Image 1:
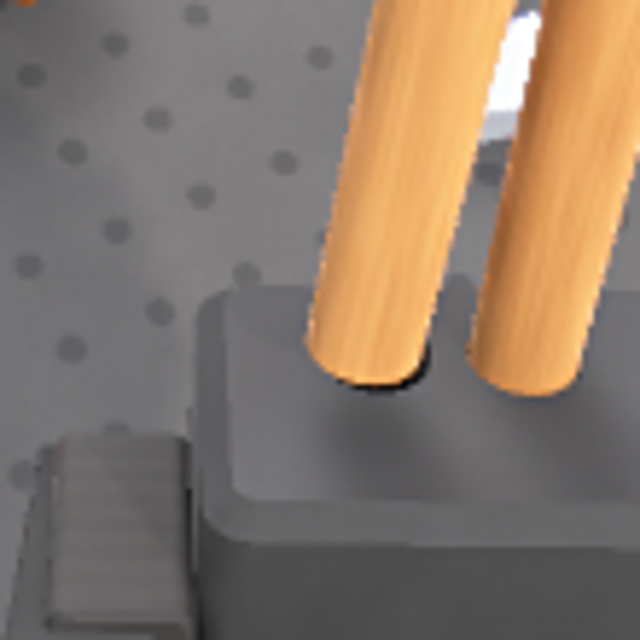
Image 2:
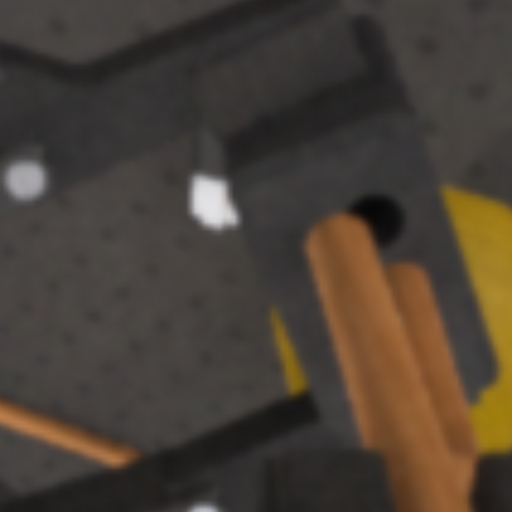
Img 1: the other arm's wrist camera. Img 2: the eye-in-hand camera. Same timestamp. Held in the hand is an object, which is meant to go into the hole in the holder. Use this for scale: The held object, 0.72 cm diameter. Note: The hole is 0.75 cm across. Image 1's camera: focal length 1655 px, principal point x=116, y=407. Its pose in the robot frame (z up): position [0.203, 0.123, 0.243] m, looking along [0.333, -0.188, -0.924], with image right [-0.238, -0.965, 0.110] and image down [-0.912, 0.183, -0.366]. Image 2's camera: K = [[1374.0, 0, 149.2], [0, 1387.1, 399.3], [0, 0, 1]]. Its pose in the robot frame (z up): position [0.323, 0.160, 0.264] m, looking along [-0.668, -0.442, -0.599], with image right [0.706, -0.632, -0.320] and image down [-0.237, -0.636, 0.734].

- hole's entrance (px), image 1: x=374, y=353
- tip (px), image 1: x=361, y=353
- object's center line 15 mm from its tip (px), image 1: x=408, y=154
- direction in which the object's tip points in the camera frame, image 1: [-0.08, 0.73, 0.67]
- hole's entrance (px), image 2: x=373, y=222
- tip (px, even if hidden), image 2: x=337, y=240
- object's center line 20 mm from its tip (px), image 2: x=370, y=341
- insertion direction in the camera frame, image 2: [0.01, -0.58, 0.82]
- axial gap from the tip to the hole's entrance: 4.1 mm
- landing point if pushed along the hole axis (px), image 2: x=334, y=223
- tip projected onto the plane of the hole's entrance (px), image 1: x=354, y=398
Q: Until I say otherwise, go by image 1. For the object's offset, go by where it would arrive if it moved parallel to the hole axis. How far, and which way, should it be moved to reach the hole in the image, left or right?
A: 0.8 mm right
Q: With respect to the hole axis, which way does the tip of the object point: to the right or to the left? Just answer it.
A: left
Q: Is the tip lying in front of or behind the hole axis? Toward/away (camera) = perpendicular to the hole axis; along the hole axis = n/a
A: in front
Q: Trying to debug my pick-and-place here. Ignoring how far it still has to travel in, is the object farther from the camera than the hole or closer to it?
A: Closer
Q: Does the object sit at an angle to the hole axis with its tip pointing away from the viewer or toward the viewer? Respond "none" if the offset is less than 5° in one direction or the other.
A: none
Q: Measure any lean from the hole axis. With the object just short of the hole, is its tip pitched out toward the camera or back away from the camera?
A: Out toward the camera
